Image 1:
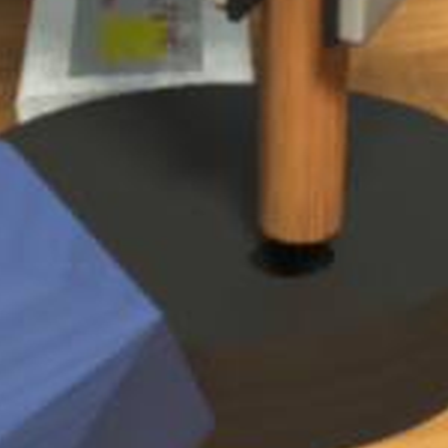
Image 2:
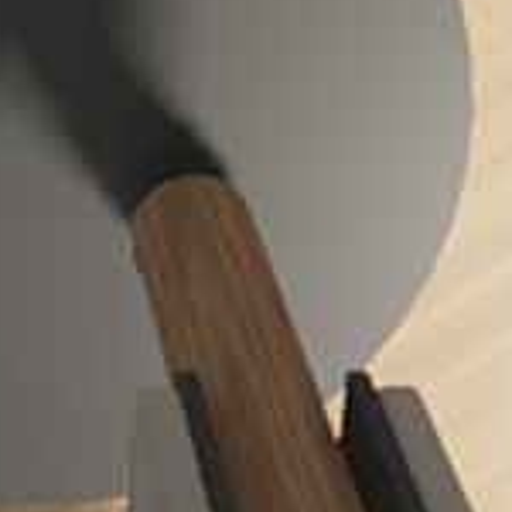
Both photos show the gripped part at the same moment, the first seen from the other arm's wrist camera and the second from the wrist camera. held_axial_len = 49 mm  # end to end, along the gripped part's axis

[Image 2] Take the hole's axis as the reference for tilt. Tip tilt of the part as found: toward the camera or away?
As found, the tip is tilted 8° toward the camera.
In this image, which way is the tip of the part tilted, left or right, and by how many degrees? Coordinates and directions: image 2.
Left, 6 degrees
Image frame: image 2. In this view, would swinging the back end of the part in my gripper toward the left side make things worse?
No
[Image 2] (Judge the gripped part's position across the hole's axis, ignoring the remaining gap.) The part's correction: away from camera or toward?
Away from the camera.
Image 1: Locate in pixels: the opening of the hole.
(291, 256)
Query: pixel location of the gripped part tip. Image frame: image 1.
(298, 218)
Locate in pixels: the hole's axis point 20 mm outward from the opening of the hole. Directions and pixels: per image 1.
(285, 101)
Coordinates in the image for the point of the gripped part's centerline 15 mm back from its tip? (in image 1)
(302, 111)
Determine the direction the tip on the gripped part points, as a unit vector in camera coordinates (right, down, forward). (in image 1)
[-0.05, 0.78, 0.62]
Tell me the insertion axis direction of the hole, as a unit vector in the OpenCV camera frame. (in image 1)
[0.02, 0.87, 0.49]
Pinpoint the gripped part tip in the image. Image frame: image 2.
(192, 228)
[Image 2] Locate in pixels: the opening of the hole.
(194, 248)
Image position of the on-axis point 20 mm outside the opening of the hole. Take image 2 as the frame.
(209, 366)
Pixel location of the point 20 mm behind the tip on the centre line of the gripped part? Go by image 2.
(239, 376)
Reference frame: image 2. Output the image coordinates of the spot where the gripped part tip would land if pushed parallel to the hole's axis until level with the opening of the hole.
(189, 210)
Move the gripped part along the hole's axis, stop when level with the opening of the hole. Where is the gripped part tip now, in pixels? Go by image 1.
(299, 243)
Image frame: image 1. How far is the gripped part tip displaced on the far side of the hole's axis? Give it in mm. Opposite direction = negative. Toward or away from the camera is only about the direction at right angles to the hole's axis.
3.3
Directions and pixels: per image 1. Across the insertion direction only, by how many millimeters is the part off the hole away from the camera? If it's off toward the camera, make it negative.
+3.3 mm
